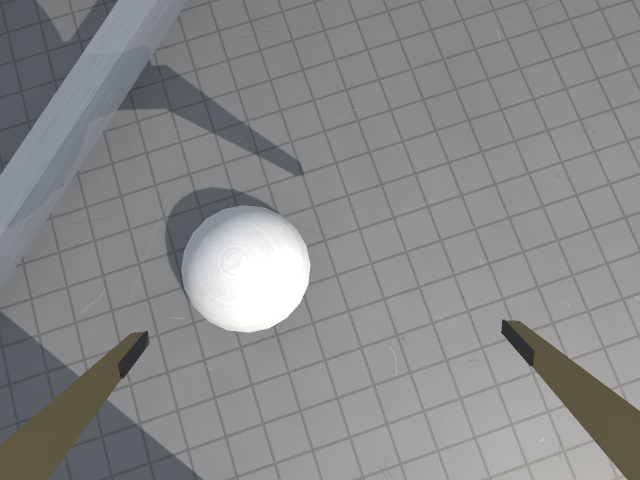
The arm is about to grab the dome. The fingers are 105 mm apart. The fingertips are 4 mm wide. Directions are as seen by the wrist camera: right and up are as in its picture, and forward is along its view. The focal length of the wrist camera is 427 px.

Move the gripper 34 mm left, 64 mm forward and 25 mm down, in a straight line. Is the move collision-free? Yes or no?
Yes

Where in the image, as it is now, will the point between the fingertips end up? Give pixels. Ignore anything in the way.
(247, 357)

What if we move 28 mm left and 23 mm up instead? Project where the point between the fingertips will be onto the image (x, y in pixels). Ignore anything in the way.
(230, 253)
